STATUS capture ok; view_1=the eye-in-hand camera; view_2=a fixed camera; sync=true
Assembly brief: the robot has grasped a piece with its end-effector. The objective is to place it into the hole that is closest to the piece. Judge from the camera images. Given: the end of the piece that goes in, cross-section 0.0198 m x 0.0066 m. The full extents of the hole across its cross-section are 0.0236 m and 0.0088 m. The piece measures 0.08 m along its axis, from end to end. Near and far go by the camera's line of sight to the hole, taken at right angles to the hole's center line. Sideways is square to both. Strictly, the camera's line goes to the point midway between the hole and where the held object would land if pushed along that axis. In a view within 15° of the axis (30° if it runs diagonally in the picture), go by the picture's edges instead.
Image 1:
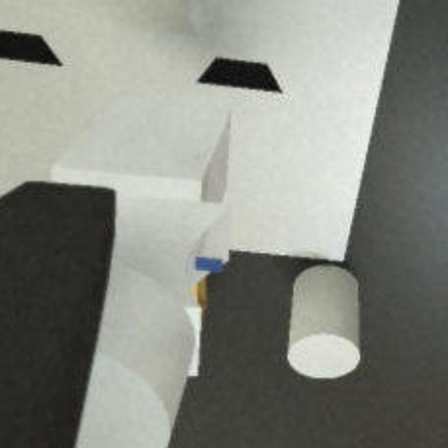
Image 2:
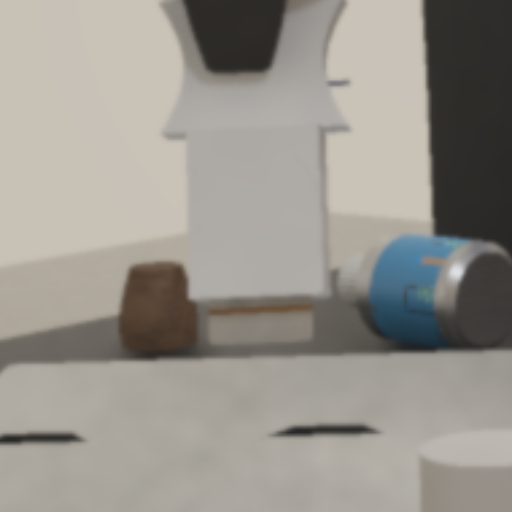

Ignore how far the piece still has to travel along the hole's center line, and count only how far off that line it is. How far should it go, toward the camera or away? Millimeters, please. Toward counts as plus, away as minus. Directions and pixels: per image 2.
-4.1 mm
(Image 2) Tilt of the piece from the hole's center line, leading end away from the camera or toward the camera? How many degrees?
Toward, 12.3°
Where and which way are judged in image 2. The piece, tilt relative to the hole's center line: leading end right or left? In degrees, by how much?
Left, 0.5°
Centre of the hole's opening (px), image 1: (240, 74)
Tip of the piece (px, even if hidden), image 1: (182, 127)
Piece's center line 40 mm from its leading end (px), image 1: (127, 221)
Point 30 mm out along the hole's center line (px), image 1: (220, 145)
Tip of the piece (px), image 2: (262, 343)
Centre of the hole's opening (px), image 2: (326, 430)
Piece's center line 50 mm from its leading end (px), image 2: (256, 85)
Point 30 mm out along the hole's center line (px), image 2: (320, 276)
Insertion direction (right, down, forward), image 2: [0.04, 1.00, 0.02]
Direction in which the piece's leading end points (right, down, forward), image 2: [0.04, 0.98, -0.20]
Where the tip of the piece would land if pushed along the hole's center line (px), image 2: (266, 438)
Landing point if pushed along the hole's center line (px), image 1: (198, 86)
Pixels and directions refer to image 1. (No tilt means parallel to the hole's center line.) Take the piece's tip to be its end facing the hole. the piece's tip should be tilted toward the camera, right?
yes
